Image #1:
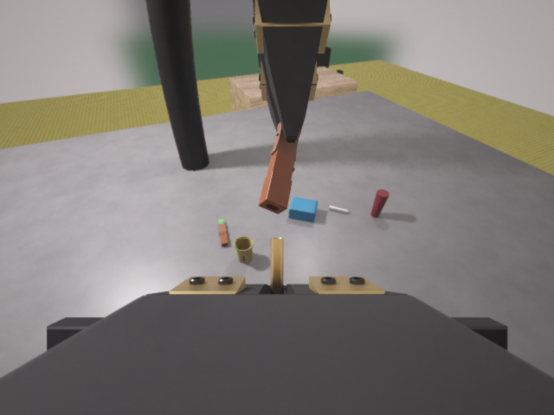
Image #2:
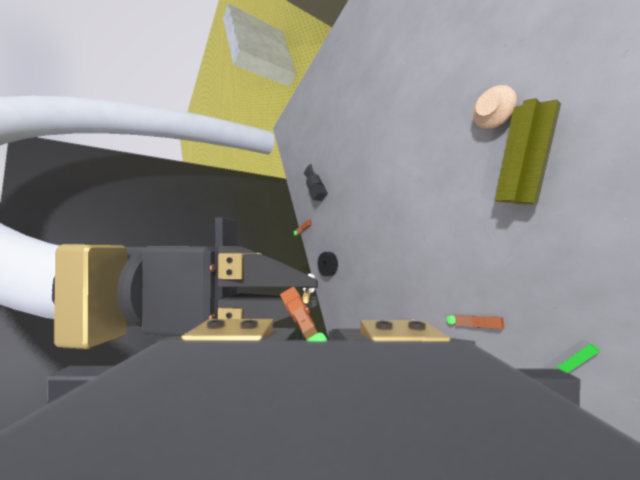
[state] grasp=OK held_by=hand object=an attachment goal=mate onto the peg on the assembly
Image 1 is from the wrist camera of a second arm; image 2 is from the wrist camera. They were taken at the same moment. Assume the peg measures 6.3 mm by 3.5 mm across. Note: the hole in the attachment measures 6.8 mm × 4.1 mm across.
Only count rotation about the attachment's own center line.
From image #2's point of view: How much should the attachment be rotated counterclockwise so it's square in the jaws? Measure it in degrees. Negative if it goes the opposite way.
-27
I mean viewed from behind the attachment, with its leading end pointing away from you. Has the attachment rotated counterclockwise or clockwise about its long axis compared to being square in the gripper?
counterclockwise
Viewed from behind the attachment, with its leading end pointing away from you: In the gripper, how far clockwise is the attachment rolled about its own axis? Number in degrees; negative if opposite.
-27
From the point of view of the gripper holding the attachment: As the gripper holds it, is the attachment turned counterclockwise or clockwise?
counterclockwise
